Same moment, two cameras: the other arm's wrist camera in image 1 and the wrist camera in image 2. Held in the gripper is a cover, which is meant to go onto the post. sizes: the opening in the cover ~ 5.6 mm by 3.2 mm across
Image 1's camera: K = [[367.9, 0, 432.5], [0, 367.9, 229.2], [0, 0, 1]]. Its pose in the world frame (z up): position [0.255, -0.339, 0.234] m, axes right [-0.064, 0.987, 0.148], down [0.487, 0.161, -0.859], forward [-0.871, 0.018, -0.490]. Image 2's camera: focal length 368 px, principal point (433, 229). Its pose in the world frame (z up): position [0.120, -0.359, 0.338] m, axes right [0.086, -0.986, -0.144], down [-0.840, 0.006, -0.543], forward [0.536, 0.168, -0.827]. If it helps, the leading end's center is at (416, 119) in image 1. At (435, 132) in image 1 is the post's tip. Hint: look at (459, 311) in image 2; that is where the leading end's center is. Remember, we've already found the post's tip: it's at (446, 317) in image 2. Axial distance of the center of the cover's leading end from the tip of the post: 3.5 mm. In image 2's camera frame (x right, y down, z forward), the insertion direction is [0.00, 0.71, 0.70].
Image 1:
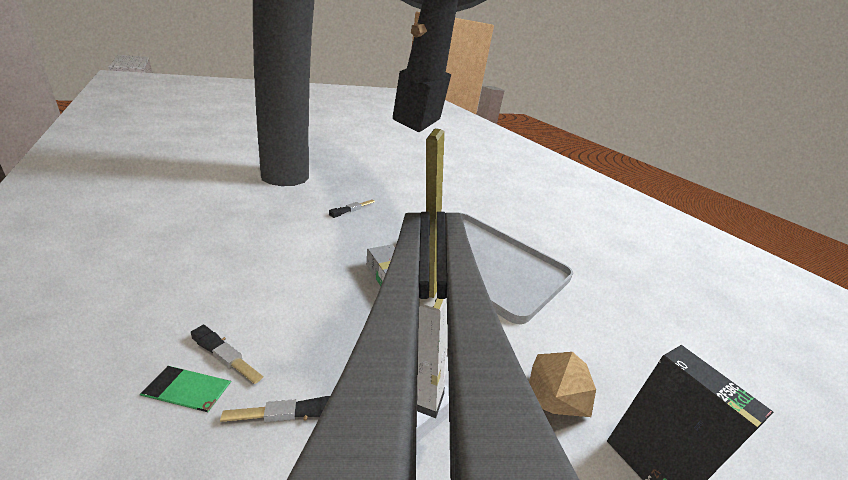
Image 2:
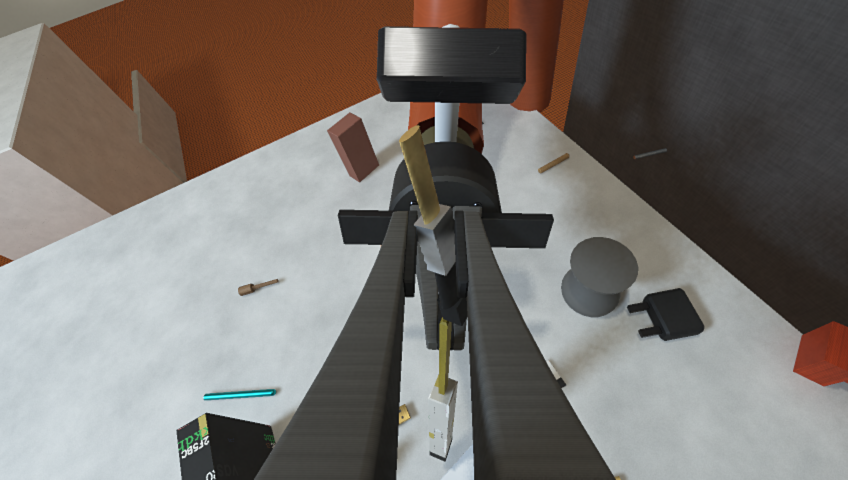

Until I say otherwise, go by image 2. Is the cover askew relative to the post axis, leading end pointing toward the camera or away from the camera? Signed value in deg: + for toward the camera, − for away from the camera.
1
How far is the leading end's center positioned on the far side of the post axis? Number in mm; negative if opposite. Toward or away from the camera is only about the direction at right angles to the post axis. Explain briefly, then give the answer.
Image 2: leading end at (459, 311), post at (446, 317)
Image 1: leading end at (416, 119), post at (435, 132)
Let g be the gap along the axis, d the offset away from image 2's camera, and s the offset to the right in image 2
s ≈ 4.5 mm
In image 2 it looks 2.4 mm out along the axis: 0.53 g + 0.85 d - 0.03 s = 2.4
In image 1 it looks 2.8 mm out along the axis: 0.89 g - 0.46 d + 0.03 s = 2.8
Solving: g = 3.4 mm, d = 0.8 mm
Answer: 0.8
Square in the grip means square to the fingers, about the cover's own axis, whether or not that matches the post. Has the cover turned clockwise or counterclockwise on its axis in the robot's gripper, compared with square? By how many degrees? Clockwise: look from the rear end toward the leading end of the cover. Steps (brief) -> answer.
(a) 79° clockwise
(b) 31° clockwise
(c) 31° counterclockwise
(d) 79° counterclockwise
Across its leading end, its midline runs from (449, 307) to (468, 315)
Square in the fingers, that would run from (448, 312) to (470, 310)
So it's rolled about 31° clockwise
Answer: b
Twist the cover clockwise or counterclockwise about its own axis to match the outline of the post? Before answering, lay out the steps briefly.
Across its leading end, its midline runs from (449, 307) to (468, 315)
Matched to the post, that would run from (448, 309) to (469, 313)
So it's rolled about 10° clockwise
Answer: Counterclockwise
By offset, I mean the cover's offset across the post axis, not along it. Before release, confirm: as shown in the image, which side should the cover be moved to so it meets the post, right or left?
Left
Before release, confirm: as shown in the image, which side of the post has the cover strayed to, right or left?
Right
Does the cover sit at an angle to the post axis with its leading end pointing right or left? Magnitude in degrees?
Right, 12°
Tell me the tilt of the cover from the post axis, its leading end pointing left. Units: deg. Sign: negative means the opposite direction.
-12
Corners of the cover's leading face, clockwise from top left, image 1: (391, 119), (414, 106), (440, 119), (419, 133)
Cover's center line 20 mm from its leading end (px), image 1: (435, 29)
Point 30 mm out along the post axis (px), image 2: (448, 263)
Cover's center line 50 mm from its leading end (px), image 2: (428, 203)
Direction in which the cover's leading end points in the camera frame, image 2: [0.21, 0.72, 0.66]
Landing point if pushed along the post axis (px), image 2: (458, 316)
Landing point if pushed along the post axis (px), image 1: (417, 132)
